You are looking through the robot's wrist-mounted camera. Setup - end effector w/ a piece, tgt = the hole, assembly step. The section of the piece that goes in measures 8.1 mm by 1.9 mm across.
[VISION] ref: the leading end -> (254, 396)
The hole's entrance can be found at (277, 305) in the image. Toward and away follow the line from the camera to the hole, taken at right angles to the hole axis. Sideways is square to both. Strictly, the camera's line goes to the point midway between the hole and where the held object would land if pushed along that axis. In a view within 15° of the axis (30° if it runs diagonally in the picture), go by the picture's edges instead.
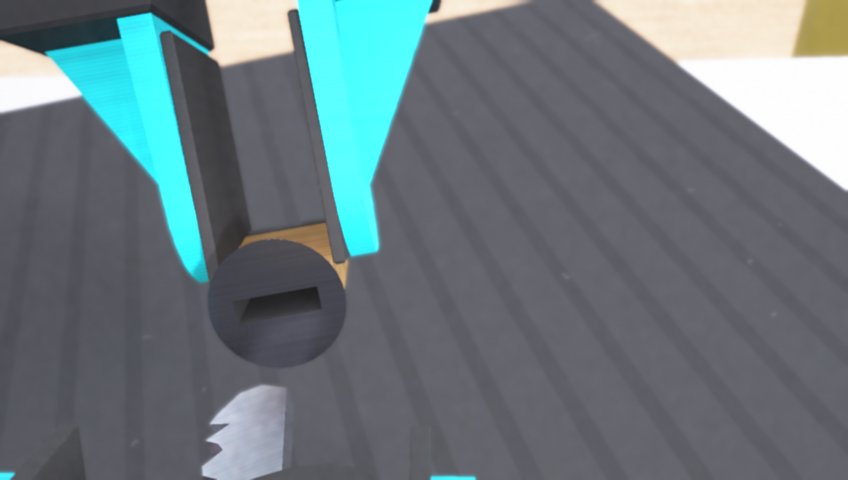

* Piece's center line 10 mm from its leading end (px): (247, 445)
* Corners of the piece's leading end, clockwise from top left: (239, 393), (261, 384), (268, 399), (247, 408)
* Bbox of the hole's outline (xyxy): [232, 286, 322, 323]
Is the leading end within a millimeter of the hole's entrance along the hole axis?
Yes
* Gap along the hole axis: 0.03 cm
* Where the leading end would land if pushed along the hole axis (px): (254, 395)
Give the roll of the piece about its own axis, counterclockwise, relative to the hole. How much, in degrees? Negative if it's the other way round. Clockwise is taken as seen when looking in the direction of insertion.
+9
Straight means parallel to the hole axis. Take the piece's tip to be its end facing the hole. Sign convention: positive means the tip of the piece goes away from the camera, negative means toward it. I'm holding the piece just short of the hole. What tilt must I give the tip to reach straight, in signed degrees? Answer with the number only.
-3
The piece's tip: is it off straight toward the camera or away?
Away, by 3°.
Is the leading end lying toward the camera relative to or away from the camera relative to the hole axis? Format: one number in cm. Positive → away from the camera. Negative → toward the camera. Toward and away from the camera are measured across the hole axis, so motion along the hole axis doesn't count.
+1.05
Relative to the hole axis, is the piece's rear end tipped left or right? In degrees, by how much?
Right, 5°
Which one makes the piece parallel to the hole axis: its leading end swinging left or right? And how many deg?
Right, 5°
